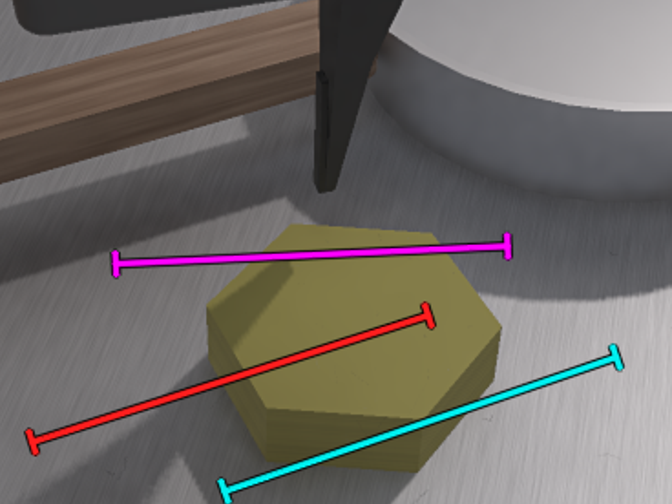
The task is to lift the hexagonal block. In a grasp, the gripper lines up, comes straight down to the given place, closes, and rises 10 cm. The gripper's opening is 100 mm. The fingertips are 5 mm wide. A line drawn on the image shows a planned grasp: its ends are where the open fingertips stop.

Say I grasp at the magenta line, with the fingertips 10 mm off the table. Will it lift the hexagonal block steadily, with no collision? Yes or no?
No
